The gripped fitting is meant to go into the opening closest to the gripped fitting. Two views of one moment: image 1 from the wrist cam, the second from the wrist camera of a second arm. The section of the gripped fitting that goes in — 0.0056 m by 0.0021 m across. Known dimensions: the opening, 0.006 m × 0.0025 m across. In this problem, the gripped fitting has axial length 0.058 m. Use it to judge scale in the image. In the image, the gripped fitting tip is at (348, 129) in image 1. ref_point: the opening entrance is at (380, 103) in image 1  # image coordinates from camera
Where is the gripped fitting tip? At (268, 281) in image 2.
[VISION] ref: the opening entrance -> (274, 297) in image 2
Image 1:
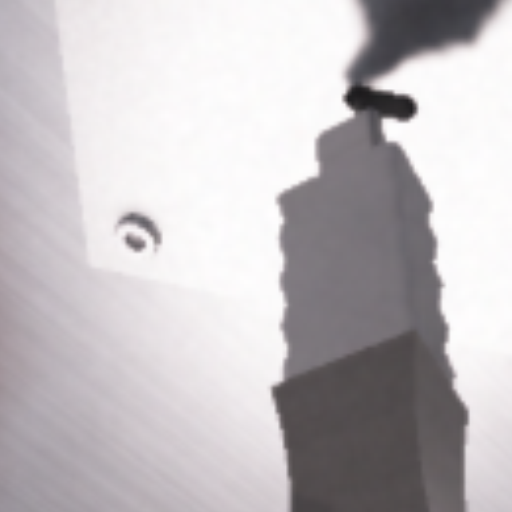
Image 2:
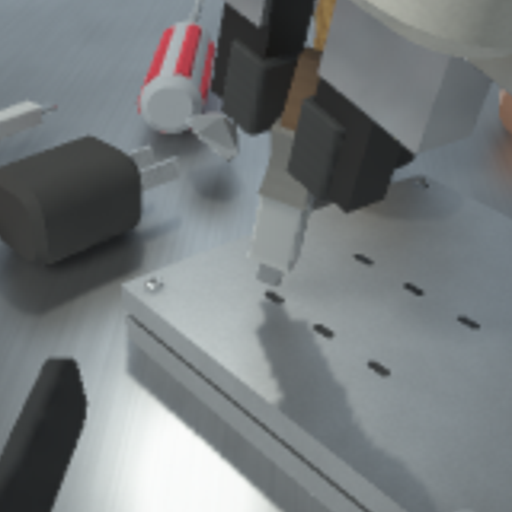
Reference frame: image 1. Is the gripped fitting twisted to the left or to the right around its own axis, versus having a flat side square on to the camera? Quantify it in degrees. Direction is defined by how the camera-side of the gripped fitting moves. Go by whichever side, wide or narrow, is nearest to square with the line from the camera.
left, 22.0 degrees
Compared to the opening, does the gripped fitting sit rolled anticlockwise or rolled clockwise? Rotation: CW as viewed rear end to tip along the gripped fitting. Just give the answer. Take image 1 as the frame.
anticlockwise
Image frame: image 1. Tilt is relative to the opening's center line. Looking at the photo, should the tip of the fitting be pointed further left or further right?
It should be pointed further right.
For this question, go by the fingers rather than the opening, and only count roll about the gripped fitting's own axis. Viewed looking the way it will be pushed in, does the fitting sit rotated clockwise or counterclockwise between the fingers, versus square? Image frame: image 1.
counterclockwise
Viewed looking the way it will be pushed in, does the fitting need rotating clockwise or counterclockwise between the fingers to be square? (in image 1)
clockwise
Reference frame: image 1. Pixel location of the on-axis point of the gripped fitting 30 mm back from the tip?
(374, 446)
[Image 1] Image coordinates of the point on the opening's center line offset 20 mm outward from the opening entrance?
(320, 281)
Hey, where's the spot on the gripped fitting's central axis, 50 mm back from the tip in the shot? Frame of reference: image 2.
(312, 91)
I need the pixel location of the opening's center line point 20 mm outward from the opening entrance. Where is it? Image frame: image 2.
(274, 216)
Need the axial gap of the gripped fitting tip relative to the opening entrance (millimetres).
3 mm
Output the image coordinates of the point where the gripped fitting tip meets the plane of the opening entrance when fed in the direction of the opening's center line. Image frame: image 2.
(268, 294)
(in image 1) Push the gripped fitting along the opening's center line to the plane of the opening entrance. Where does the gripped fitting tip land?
(358, 101)
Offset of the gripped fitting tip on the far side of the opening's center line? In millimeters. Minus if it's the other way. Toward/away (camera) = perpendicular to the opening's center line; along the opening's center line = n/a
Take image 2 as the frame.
1
